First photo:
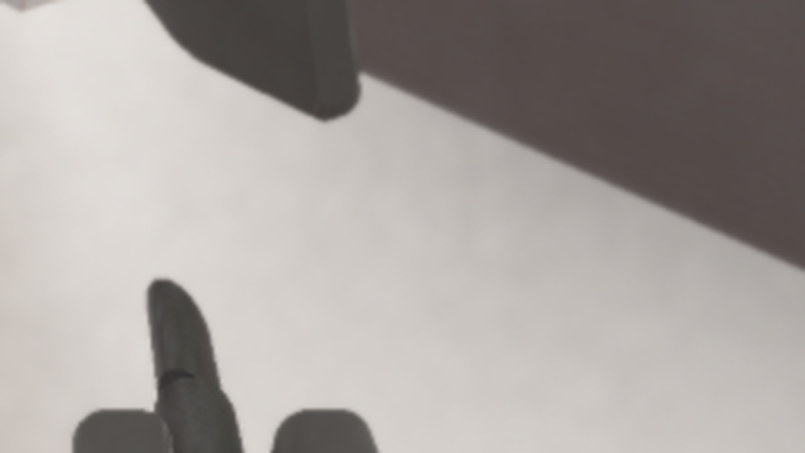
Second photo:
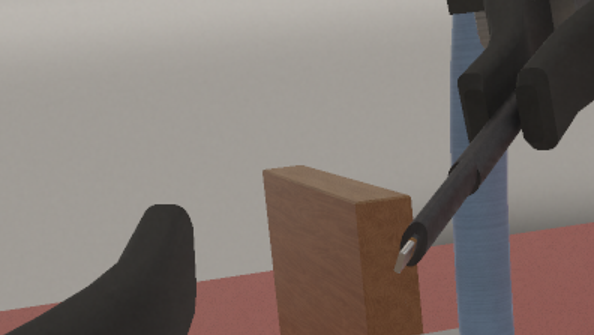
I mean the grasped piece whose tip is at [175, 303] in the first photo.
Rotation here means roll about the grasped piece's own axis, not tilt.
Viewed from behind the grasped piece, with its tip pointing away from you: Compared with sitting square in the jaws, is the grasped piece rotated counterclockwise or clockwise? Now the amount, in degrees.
Counterclockwise, 28 degrees

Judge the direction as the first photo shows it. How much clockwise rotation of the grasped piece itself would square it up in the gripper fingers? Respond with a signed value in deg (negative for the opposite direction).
28

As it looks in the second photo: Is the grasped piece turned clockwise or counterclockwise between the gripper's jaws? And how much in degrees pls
Clockwise, 28 degrees

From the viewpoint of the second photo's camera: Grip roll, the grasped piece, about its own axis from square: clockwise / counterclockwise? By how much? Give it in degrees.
Clockwise, 28 degrees
